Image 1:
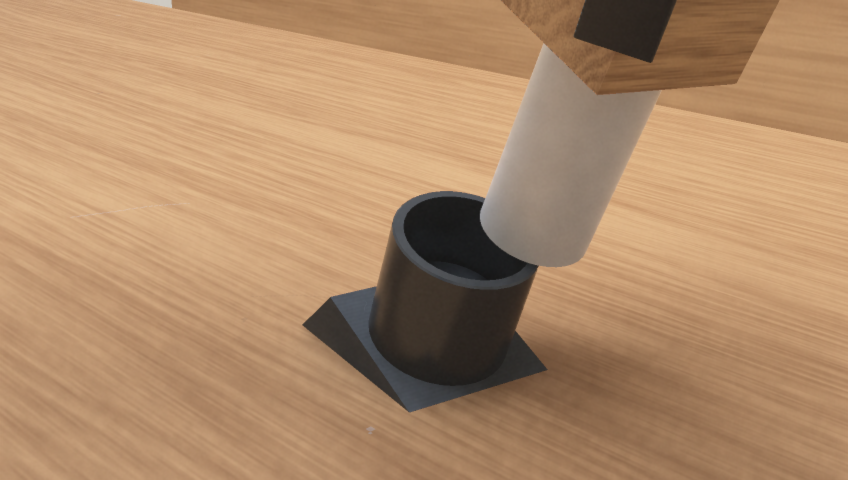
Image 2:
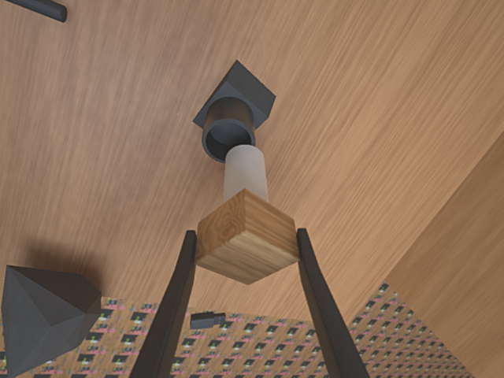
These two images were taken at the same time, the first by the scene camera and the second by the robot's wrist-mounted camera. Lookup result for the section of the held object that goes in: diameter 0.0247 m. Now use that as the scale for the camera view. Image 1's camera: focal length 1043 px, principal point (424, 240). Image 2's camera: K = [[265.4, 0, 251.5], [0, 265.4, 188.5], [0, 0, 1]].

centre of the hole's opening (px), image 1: (467, 236)
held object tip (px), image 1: (533, 229)
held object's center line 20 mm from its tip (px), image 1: (564, 156)
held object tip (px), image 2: (244, 160)
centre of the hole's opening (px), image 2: (228, 143)
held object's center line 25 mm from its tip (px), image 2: (245, 188)
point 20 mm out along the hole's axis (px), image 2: (227, 163)
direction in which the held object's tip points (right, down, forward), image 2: [-0.03, -0.72, 0.69]
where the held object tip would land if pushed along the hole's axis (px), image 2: (244, 159)
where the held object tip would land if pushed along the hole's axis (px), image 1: (532, 231)

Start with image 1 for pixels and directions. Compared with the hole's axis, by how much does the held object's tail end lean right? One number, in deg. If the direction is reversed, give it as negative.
3

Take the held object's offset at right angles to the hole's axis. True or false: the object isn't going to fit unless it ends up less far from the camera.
True
